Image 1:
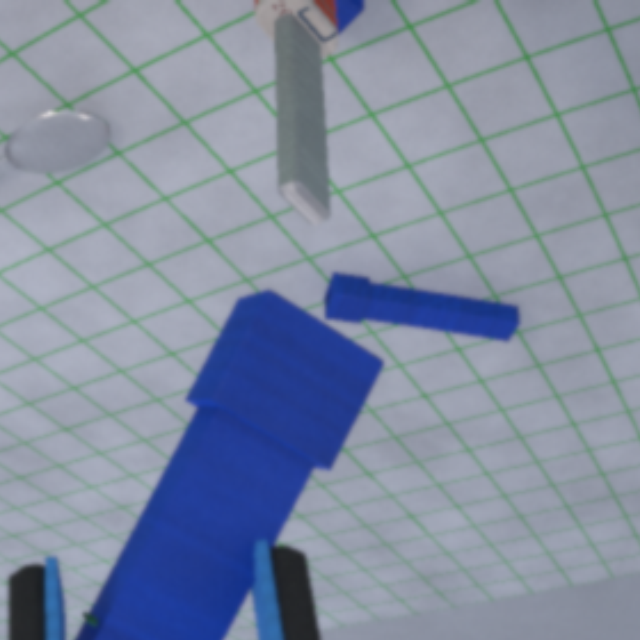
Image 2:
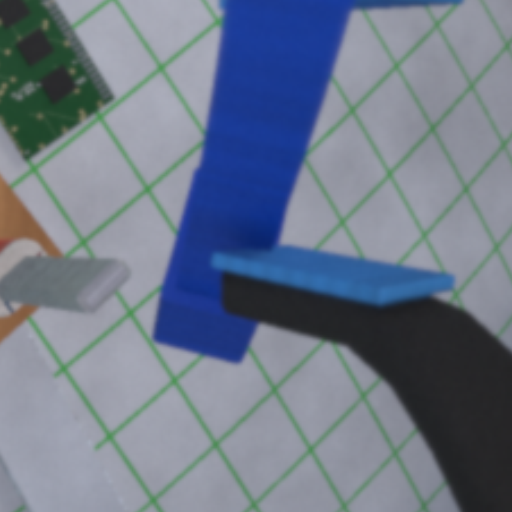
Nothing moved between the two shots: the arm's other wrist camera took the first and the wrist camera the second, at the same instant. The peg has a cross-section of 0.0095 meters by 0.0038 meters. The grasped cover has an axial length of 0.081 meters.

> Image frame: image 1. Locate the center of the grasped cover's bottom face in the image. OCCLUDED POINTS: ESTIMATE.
(311,328)
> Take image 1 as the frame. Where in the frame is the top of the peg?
(304,208)
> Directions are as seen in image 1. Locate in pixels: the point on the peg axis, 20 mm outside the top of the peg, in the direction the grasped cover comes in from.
(307,322)
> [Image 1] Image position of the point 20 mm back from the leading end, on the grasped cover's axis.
(238,469)
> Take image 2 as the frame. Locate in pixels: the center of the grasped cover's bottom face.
(213,290)
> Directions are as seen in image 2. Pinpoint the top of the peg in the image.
(107,286)
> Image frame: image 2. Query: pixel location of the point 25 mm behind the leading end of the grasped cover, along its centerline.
(237,204)
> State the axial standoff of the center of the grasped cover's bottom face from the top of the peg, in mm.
24
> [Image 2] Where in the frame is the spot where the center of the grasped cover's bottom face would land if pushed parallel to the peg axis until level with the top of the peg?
(132,285)
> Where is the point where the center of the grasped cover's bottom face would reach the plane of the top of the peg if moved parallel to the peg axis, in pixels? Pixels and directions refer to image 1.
(307,188)
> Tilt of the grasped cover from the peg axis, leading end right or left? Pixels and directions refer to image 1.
Right
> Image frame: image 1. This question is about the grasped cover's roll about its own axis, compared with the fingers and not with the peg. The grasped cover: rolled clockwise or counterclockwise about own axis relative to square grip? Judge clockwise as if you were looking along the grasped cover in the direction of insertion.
Clockwise
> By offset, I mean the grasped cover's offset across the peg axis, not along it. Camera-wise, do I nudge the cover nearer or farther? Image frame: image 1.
farther
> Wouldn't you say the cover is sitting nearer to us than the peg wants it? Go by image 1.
Yes
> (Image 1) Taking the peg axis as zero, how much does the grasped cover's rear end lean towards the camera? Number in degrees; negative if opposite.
-20.3
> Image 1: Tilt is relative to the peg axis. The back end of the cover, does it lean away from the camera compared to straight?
Yes
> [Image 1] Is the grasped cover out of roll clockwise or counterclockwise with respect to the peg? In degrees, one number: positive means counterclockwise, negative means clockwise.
28.1
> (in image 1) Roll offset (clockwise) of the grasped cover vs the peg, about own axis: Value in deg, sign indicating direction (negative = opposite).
-28.1
